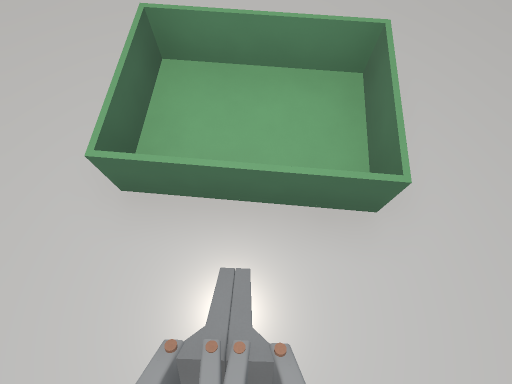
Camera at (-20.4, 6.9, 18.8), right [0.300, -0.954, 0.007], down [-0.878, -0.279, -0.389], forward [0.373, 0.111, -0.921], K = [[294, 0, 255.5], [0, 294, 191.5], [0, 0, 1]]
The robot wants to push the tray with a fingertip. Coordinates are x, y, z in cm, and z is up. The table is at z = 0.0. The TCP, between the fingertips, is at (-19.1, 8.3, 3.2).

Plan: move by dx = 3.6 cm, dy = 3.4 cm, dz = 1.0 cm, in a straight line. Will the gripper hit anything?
No

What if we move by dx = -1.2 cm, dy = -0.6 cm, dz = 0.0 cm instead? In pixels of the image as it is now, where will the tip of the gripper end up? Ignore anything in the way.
(237, 309)

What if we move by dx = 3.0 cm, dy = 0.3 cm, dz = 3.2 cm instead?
(247, 205)

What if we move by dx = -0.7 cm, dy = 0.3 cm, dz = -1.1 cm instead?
(227, 294)

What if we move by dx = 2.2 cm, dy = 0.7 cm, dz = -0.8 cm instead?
(236, 239)
